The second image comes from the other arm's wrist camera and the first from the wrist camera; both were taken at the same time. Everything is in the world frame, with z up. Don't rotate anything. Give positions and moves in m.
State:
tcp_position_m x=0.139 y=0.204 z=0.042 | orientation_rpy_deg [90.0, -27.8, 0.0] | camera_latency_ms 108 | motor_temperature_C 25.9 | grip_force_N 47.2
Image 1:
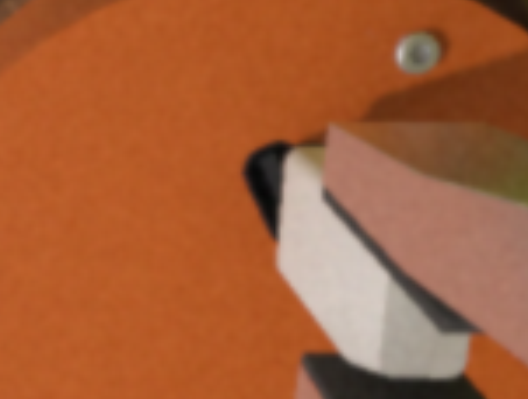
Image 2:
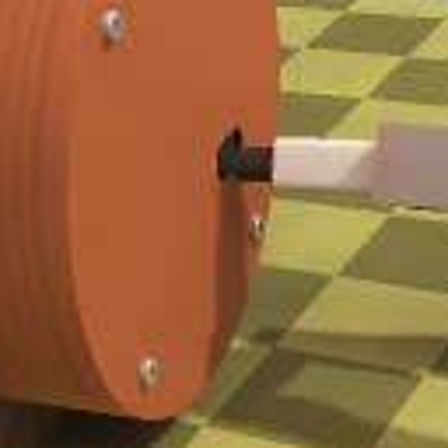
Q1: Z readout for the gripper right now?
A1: 0.042 m
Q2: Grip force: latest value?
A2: 47.2 N
